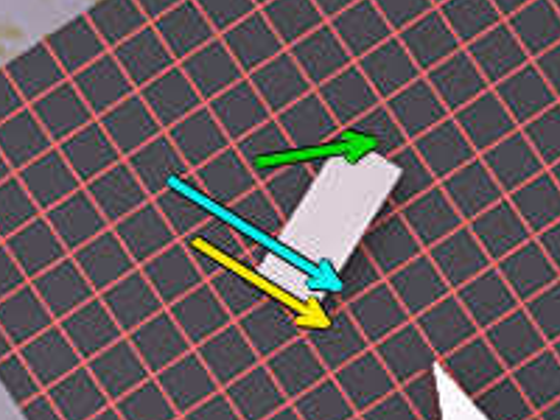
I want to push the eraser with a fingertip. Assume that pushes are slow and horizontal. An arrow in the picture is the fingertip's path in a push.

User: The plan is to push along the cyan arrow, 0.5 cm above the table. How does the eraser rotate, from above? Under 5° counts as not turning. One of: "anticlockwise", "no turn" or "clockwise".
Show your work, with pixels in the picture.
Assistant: The push goes from (172, 181) to (336, 285).
In the picture, it goes mostly right.
The center of mass is at (326, 227).
The push's line passes below the center of mass.
Pushing right, below the center of mass, turns it counterclockwise.
Answer: anticlockwise
